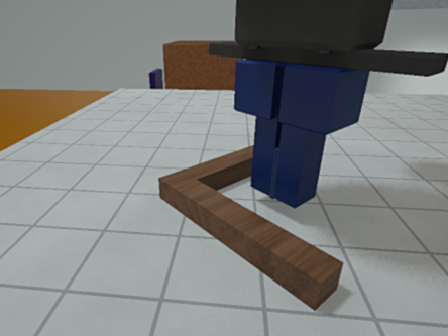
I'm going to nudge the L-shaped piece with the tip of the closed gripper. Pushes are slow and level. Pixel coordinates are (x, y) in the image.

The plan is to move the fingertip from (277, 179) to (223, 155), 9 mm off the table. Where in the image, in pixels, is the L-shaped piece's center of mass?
(235, 190)

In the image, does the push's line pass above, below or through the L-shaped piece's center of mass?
Above it

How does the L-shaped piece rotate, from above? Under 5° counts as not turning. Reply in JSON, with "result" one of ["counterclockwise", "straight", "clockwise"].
{"result": "counterclockwise"}
